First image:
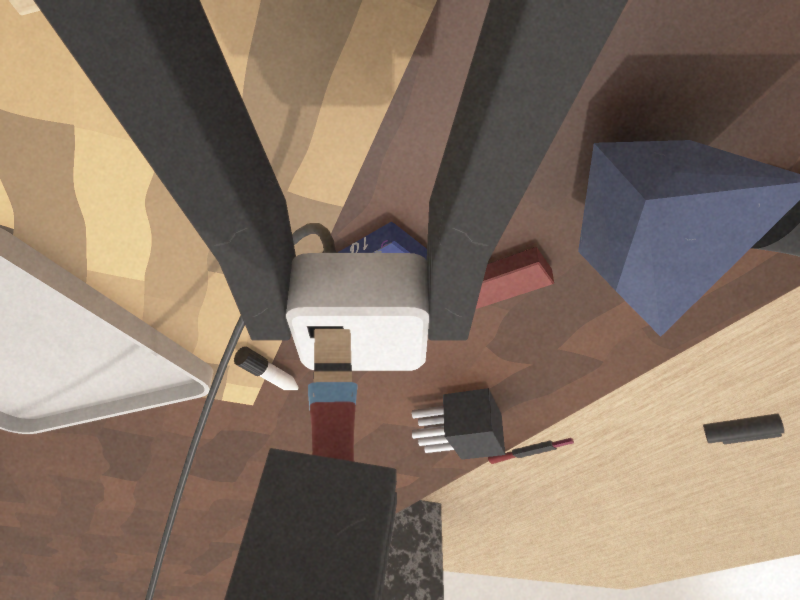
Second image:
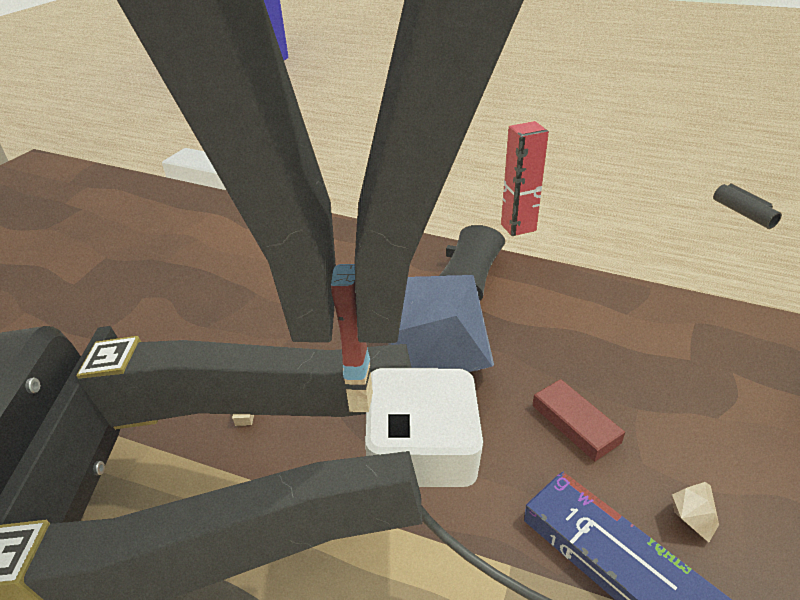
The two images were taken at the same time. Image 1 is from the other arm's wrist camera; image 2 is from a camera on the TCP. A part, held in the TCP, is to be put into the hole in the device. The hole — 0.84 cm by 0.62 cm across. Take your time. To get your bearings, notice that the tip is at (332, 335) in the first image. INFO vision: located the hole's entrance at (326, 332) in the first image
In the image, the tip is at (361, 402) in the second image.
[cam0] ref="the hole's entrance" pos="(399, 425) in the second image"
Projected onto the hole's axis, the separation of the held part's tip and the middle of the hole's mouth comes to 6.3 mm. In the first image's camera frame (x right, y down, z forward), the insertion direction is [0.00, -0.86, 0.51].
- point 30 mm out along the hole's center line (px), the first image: (317, 460)
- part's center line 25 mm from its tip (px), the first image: (333, 447)
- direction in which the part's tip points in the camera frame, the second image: [0.06, 0.82, 0.56]
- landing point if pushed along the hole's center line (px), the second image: (362, 417)
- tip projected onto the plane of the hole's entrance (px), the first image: (333, 309)
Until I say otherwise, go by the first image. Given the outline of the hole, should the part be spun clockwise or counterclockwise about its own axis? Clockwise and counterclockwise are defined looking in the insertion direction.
counterclockwise
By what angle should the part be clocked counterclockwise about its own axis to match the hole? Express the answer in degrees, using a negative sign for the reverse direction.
7
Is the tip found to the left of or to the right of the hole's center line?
right
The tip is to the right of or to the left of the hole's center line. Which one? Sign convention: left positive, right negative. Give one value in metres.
-0.0013
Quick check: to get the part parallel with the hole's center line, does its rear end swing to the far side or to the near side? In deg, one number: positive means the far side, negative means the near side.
5
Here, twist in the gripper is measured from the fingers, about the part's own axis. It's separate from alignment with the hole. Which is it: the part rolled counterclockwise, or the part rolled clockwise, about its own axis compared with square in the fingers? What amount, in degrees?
clockwise, 7°
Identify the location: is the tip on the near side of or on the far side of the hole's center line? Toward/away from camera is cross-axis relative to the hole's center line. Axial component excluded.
near side
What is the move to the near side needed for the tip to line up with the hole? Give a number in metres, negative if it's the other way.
-0.0107
